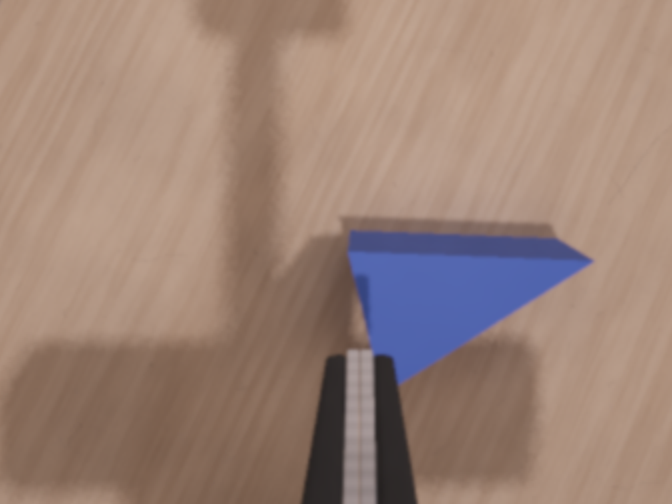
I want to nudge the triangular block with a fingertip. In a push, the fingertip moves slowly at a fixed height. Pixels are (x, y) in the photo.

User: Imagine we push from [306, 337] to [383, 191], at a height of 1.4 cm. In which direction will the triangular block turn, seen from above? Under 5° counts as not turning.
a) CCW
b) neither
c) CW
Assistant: c
